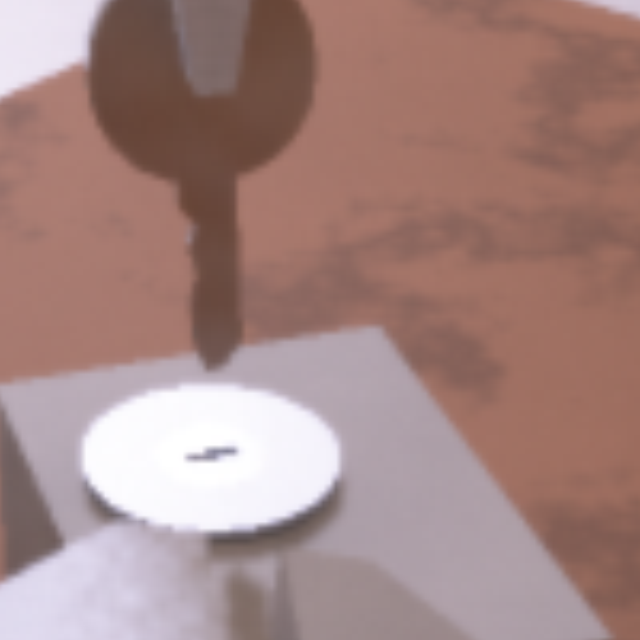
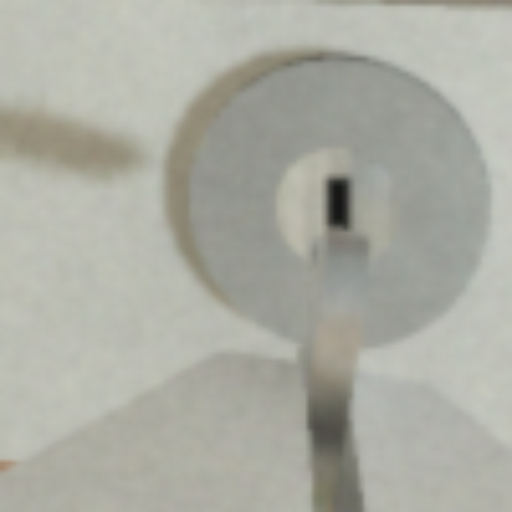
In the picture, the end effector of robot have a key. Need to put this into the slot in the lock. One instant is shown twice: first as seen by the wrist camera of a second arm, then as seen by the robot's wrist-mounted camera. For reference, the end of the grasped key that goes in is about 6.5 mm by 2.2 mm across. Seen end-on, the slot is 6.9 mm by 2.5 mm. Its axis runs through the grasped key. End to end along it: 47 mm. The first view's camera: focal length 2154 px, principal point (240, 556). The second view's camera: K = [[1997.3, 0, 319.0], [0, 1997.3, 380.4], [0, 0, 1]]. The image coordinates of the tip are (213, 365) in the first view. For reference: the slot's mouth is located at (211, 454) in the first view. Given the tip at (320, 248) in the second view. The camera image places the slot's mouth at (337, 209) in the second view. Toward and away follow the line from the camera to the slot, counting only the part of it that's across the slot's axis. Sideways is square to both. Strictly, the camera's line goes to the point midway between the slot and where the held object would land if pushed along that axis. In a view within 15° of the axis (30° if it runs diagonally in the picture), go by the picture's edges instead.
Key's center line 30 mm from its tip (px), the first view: (202, 108)
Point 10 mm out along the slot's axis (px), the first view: (212, 382)
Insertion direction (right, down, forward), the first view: [-0.02, 0.80, 0.59]
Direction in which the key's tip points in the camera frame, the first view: [0.03, 0.88, 0.48]
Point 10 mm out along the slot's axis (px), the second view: (323, 240)
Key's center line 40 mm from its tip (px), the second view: (320, 415)
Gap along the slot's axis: 12 mm
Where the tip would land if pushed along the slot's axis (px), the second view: (337, 210)
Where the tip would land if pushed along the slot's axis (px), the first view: (212, 454)
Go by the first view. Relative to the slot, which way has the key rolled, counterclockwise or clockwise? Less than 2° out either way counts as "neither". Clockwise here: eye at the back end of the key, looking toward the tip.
Clockwise
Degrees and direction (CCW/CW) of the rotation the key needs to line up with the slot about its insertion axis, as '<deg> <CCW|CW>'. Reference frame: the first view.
9 CCW
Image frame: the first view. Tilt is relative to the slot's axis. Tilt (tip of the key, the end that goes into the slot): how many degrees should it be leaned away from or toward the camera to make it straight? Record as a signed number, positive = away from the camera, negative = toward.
8°
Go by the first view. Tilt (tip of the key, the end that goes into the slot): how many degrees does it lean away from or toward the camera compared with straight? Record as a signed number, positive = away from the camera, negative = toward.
-8°
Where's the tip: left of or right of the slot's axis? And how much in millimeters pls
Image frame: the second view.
0 mm
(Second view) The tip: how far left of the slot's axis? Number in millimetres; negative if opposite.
0
